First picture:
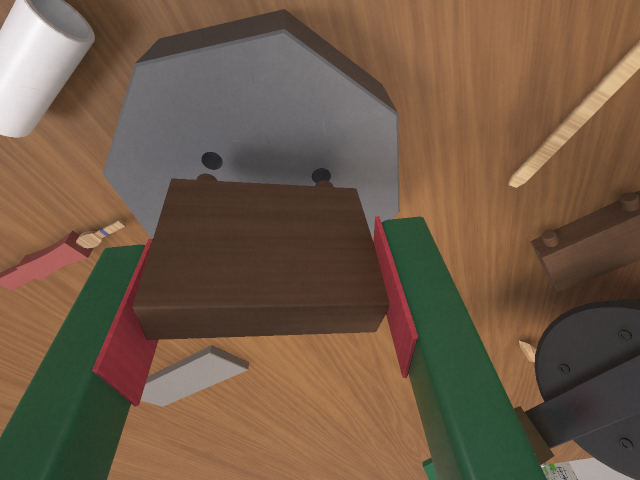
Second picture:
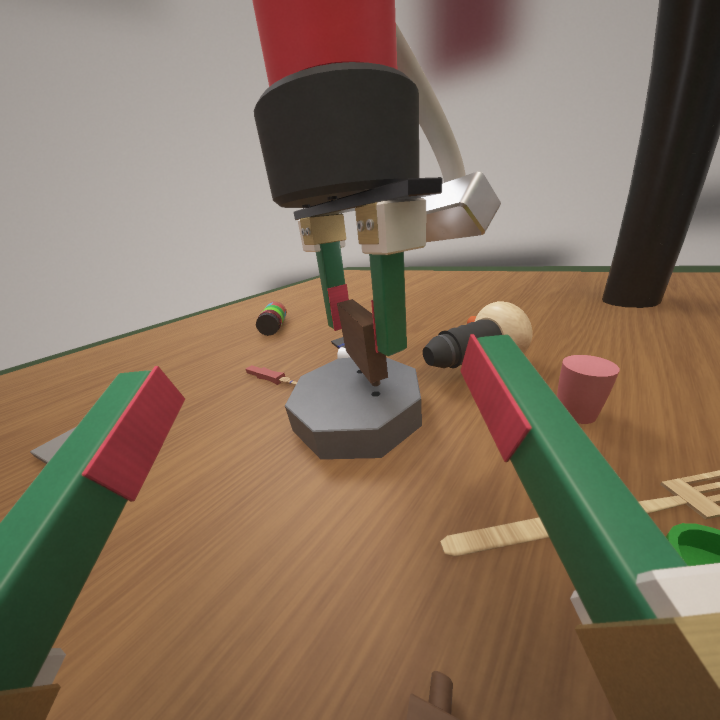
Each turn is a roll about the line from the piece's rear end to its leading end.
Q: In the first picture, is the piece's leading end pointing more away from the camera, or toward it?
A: away

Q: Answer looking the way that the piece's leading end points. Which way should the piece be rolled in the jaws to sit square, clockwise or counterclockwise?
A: counterclockwise

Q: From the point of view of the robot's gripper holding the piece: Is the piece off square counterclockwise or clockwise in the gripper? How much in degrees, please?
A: 13° clockwise
